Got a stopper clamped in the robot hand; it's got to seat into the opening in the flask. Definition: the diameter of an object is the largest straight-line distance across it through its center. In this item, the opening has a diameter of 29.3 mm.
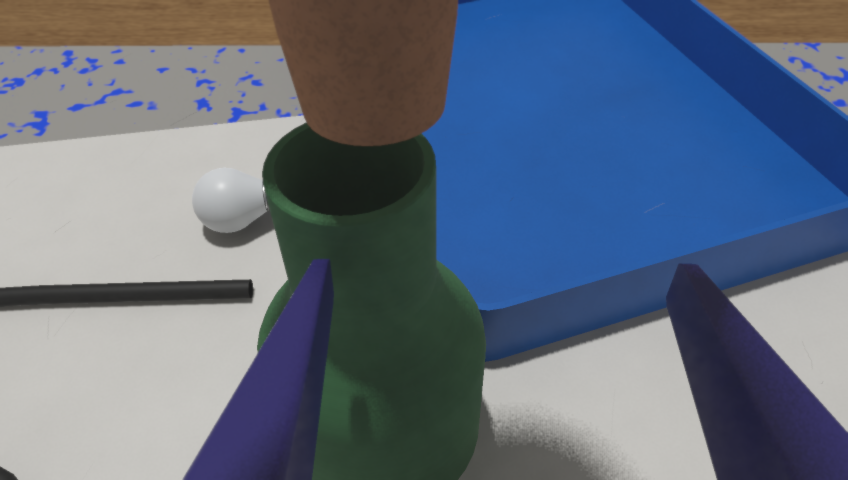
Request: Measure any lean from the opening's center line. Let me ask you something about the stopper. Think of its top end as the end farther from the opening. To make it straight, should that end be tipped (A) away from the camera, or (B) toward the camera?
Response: B

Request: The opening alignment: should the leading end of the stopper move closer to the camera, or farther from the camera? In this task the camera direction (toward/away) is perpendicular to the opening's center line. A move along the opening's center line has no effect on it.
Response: farther

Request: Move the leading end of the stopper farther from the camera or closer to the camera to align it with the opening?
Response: farther

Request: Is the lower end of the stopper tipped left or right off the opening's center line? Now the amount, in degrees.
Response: 0°
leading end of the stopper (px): [374, 104]
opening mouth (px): [349, 162]
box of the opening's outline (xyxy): [273, 117, 424, 215]
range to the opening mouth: 13.1 cm
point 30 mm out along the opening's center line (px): [330, 20]
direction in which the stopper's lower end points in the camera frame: [0.03, 0.72, 0.69]
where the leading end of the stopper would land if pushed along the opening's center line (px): [379, 170]
